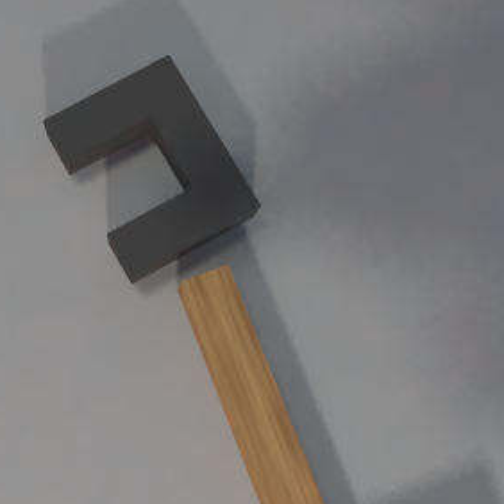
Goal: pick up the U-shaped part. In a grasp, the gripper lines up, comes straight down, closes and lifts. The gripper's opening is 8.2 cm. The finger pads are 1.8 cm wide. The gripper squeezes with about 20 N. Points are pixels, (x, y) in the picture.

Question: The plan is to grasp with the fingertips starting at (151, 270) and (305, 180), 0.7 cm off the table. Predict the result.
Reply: A finger hits the U-shaped part on the way in.
